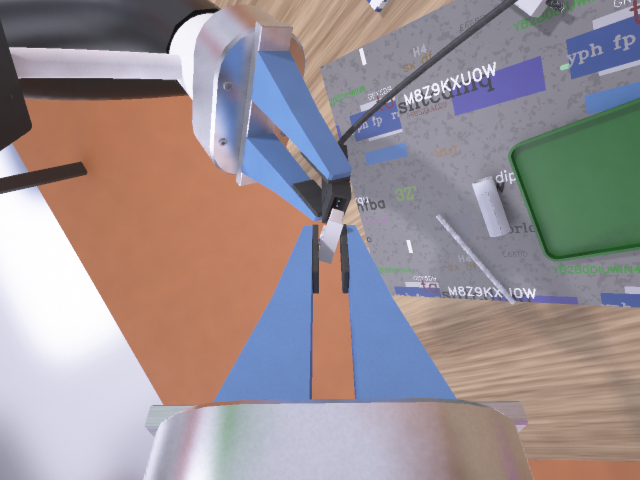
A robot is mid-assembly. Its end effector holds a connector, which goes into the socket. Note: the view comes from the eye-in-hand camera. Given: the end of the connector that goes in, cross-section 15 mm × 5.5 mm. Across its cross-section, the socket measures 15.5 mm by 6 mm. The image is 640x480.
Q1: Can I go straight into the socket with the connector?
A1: No. Tilt the connector's tail end 4.0 deg right and 28.9 deg to the far side, pivoting on its tip. Shift the connector 1.5 mm right. Then push it straight in.
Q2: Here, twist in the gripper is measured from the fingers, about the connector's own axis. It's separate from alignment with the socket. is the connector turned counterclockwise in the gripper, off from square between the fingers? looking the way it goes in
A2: no
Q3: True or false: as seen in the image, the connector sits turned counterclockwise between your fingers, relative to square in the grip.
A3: False
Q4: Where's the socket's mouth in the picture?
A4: [336, 210]
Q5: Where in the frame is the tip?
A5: [333, 225]
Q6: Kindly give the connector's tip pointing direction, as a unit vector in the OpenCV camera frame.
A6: [0.10, -0.29, 0.95]
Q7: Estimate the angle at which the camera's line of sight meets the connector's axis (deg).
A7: 15.5 deg
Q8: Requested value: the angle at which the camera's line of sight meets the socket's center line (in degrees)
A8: 41.6 deg
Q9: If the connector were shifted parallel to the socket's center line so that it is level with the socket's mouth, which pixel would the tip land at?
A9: [332, 210]
